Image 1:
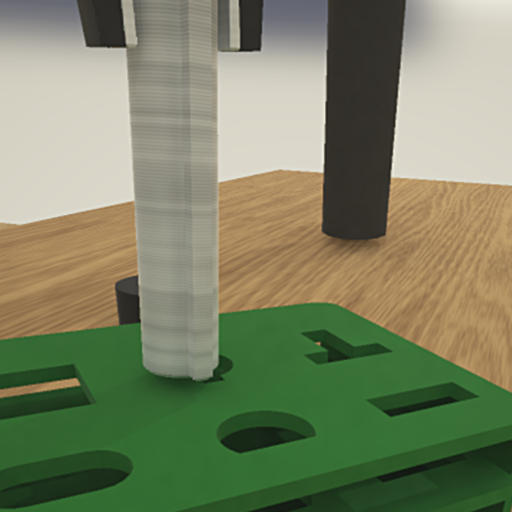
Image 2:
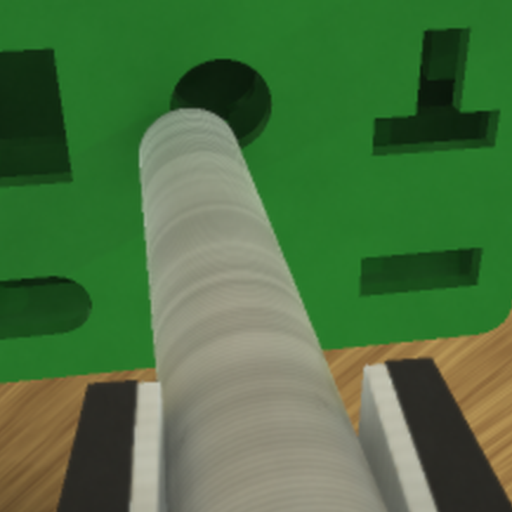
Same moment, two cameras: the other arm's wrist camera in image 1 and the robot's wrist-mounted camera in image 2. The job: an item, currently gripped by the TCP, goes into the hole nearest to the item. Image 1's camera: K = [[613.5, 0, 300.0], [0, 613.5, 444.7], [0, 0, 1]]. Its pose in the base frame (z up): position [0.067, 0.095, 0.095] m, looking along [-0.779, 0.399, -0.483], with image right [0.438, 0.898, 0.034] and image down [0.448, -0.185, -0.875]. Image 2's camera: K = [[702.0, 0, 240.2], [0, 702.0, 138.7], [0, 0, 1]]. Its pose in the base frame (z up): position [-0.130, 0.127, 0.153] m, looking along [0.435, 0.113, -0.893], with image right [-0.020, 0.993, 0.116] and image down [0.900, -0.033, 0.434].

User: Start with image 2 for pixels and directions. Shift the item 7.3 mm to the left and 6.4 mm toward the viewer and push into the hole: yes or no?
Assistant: No. That move goes the wrong way. Swing the item's back end 3 degrees to the left and 2 degrees away from the viewer, pivoting on its tip. Turn it 7 degrees clockwise, as seen from its back end. Move the item 7.3 mm to the right and 6.4 mm toward the viewer. Then push it straight in.
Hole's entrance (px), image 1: (197, 364)
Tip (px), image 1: (181, 367)
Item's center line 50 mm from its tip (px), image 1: (174, 139)
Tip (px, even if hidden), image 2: (188, 152)
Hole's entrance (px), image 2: (221, 107)
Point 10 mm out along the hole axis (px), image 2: (226, 130)
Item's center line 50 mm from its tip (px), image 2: (229, 323)
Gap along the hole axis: 3.0 mm
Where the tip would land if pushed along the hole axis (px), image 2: (187, 144)
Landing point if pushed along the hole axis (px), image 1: (181, 378)

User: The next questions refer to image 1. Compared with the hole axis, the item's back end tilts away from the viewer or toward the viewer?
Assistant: Away

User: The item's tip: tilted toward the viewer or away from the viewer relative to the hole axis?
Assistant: Toward

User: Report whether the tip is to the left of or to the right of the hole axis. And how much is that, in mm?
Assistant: Left, 4.0 mm

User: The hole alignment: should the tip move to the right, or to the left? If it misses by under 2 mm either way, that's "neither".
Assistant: Right
